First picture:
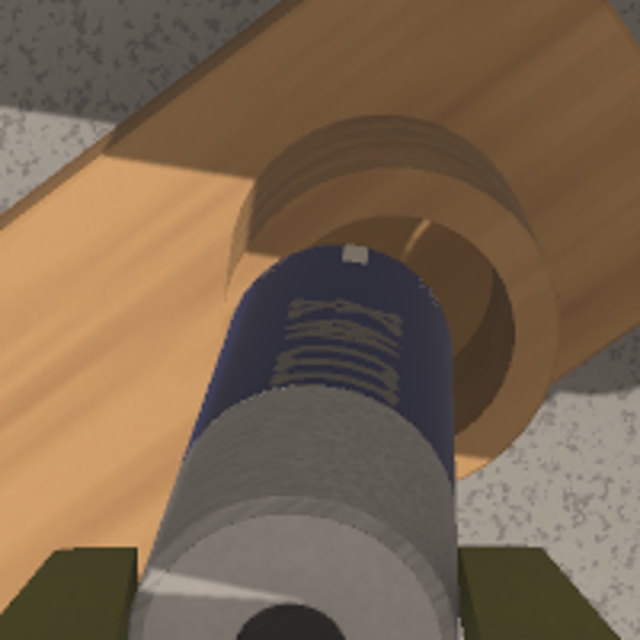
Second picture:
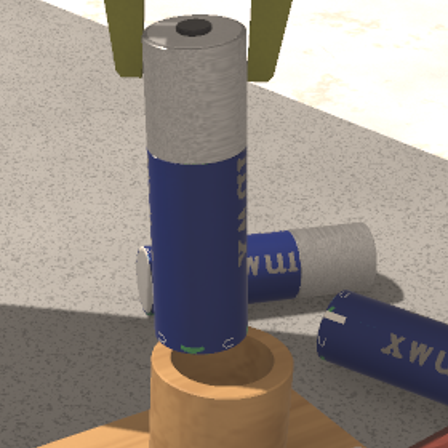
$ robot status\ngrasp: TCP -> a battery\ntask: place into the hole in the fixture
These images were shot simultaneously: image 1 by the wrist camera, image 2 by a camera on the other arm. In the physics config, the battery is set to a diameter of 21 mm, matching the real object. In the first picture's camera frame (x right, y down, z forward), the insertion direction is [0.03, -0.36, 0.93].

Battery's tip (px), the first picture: [338, 354]
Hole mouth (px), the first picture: [390, 337]
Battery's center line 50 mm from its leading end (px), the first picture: [309, 543]
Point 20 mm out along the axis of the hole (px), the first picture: [400, 398]
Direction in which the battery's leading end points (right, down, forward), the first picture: [0.09, -0.35, 0.93]
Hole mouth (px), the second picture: [222, 358]
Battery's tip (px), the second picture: [201, 331]
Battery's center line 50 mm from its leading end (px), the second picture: [196, 124]
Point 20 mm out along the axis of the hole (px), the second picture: [226, 281]
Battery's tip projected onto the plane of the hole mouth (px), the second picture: [200, 356]
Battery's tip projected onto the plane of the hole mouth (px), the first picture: [337, 335]

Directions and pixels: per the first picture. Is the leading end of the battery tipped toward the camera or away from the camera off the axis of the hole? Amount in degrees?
Away, 1°

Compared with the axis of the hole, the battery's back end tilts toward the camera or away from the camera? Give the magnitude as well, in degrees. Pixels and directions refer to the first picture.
Toward, 1°

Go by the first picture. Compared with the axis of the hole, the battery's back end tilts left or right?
Left

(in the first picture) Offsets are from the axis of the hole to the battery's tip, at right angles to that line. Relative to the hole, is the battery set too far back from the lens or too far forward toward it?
Too far forward toward the lens, 0.8 mm.

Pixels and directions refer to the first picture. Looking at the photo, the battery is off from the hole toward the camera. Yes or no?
Yes

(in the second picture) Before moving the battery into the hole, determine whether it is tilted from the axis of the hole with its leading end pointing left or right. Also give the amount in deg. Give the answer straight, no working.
Right, 4°

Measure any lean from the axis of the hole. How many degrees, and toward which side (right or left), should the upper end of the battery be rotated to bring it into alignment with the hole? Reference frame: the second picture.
4° to the right
